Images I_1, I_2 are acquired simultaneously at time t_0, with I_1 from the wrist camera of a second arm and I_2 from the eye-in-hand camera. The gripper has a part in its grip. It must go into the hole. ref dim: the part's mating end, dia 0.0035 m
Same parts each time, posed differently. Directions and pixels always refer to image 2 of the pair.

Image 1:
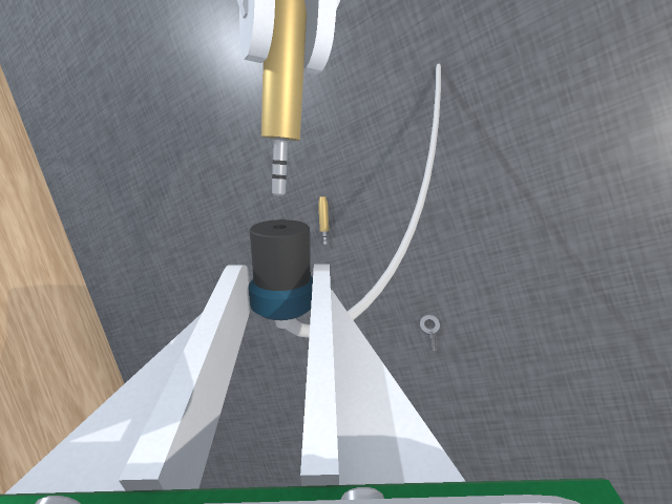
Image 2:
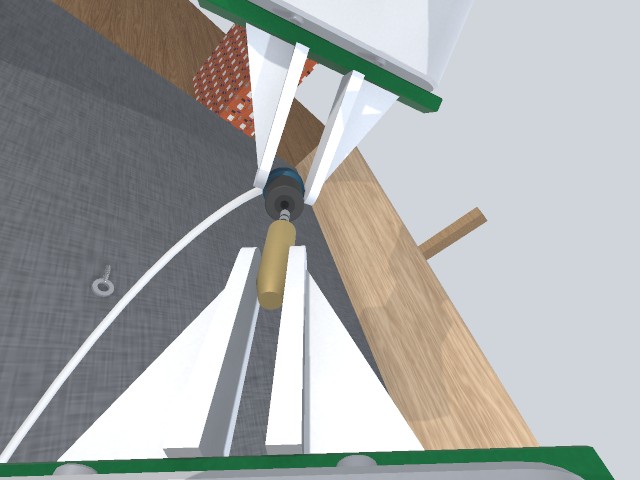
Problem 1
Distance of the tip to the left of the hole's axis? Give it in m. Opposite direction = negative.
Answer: 0.0000

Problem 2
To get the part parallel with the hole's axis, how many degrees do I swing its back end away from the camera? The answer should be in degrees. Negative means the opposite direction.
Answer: -5

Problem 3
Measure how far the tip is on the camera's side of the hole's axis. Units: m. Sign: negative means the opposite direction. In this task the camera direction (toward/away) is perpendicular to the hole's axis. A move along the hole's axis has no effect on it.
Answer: -0.0001
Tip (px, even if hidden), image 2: x=285, y=213
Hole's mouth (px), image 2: x=284, y=204
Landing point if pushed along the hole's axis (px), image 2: x=284, y=205

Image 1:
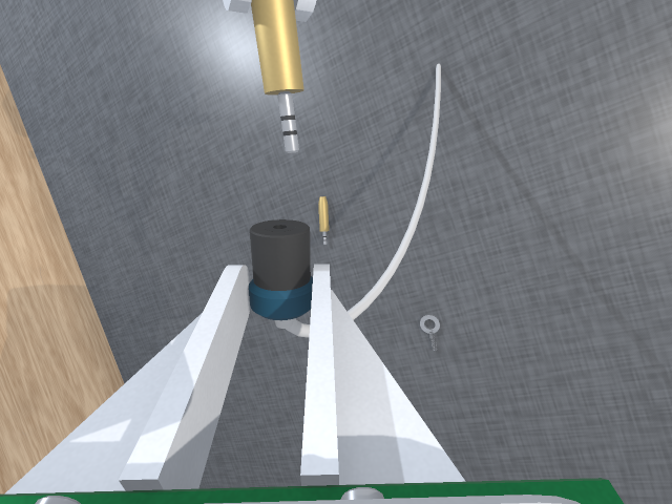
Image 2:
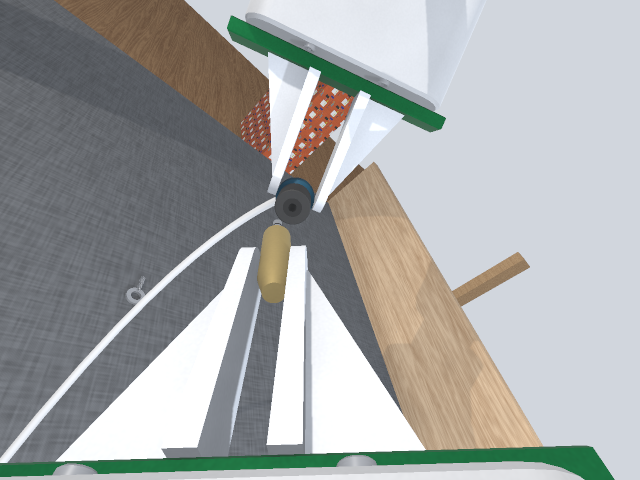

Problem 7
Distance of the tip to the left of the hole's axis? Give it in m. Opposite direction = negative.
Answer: 0.0038

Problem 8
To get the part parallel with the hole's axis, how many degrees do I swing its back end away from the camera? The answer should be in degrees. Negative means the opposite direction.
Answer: -2

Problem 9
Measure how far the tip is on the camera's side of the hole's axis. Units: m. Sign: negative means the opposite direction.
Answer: -0.0025
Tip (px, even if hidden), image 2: x=277, y=223
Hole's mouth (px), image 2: x=292, y=207
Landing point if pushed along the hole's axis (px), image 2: x=282, y=210
